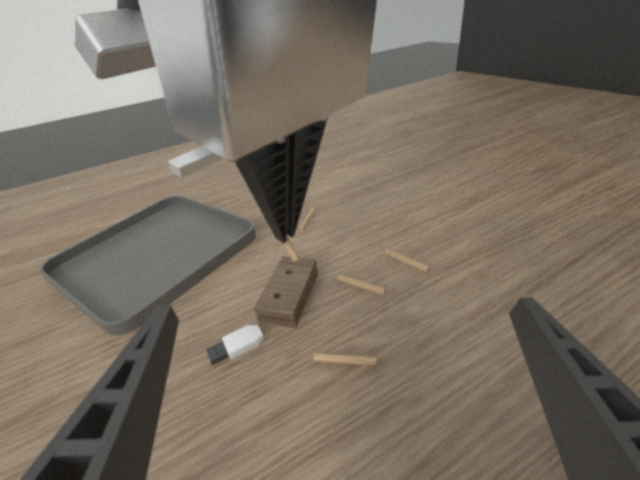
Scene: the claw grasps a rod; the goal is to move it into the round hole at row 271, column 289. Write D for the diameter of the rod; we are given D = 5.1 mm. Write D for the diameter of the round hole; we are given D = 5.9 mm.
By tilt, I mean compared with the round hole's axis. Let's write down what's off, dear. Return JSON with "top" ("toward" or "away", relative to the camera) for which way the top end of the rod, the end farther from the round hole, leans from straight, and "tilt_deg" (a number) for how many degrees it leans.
{"top": "away", "tilt_deg": 24}
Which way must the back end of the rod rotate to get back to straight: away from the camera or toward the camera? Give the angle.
Toward the camera, 24°
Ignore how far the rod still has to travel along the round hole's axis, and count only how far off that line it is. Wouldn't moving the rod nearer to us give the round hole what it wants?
No
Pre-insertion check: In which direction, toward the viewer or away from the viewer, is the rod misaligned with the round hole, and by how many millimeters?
Toward the viewer, 9 mm
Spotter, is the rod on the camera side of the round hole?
Yes
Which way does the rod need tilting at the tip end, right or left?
Left
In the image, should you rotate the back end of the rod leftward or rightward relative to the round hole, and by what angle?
Rightward, 17°
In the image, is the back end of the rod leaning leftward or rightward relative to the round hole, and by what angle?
Leftward, 17°
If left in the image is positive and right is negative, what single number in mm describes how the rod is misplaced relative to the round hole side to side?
-7 mm
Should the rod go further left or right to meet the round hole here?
left
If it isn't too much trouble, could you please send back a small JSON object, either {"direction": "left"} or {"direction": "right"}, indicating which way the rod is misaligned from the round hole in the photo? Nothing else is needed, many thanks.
{"direction": "right"}
